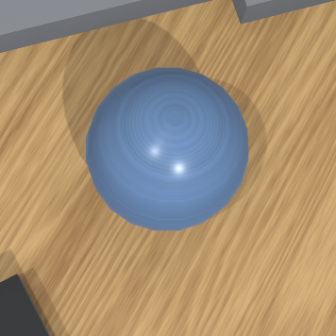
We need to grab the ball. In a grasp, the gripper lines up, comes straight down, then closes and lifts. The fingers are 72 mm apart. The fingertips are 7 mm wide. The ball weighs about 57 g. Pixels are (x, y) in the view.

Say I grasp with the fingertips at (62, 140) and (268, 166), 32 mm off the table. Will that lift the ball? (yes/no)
yes
